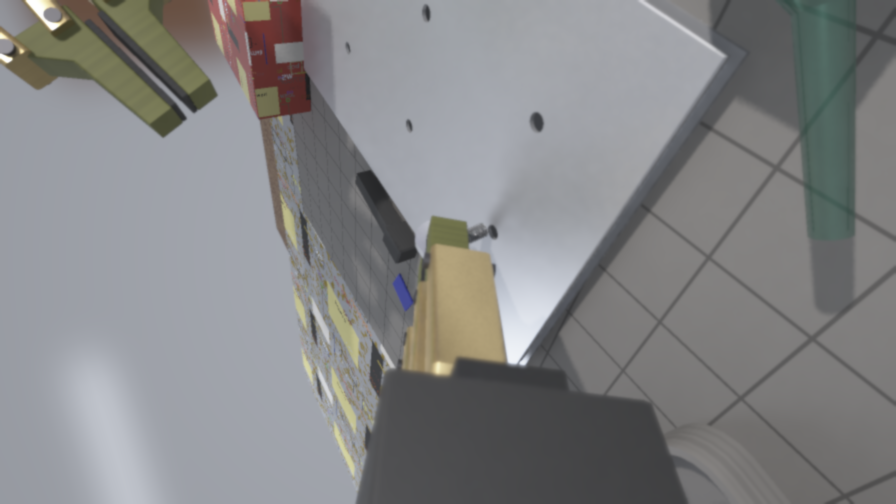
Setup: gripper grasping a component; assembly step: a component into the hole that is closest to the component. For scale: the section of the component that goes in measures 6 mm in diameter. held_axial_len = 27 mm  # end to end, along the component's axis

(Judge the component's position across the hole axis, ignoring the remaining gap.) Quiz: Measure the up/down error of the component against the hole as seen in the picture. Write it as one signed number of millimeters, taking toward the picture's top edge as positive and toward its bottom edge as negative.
+2 mm
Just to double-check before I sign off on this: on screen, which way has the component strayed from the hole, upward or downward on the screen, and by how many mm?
Upward, 2 mm
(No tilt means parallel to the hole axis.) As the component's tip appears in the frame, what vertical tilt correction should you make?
Tip tilted down
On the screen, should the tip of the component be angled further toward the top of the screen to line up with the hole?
No
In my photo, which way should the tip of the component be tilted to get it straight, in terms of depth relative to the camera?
Away from the camera
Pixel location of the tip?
(484, 229)
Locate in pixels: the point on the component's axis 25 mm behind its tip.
(428, 254)
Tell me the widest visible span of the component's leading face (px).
15 px
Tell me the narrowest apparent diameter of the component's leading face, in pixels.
7 px
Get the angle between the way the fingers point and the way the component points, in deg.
58°
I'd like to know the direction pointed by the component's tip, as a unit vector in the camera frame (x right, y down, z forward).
[0.85, -0.38, 0.37]
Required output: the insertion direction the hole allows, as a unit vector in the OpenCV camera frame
[0.84, -0.29, 0.45]
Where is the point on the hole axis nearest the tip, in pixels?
(488, 233)
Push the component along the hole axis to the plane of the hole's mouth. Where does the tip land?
(488, 227)
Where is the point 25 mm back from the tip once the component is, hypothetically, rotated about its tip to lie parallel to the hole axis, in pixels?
(428, 248)
